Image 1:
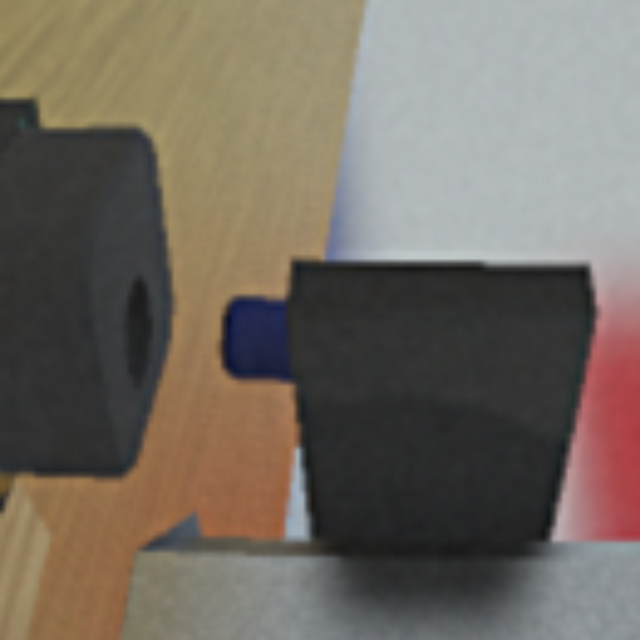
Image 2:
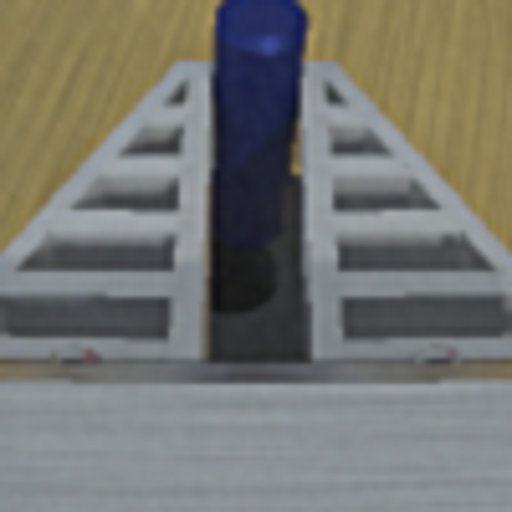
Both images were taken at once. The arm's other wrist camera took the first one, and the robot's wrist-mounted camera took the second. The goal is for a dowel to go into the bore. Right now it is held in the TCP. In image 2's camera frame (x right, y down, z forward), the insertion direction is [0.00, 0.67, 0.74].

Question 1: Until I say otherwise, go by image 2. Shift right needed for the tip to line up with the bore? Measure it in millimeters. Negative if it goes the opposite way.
-2.6
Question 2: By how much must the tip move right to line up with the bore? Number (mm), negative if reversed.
-2.6
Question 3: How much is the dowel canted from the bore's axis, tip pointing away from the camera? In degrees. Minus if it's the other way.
0.6
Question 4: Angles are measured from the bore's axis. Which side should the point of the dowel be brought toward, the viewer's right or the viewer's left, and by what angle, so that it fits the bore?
The viewer's right, 2.7°
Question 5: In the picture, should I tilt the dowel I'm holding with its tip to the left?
No
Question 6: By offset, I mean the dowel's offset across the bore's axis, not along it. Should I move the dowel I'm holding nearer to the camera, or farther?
I should move it nearer.
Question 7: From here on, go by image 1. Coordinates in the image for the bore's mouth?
[138, 332]
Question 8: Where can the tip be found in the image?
[224, 337]
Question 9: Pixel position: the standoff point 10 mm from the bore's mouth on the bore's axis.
[209, 333]
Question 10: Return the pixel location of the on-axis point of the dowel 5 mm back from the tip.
[260, 338]
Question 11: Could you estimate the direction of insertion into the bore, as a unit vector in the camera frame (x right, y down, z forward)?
[-1.00, -0.02, -0.01]
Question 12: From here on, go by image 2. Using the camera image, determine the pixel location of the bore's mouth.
[231, 274]
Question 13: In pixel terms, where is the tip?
[247, 222]
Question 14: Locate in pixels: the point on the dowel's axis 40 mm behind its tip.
[260, 36]
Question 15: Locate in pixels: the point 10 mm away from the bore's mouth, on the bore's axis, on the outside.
[230, 237]
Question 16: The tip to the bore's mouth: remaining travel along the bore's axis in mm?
11.7 mm
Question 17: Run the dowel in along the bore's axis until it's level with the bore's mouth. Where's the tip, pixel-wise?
[247, 264]
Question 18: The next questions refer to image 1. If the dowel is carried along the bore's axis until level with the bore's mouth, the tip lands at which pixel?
[144, 335]
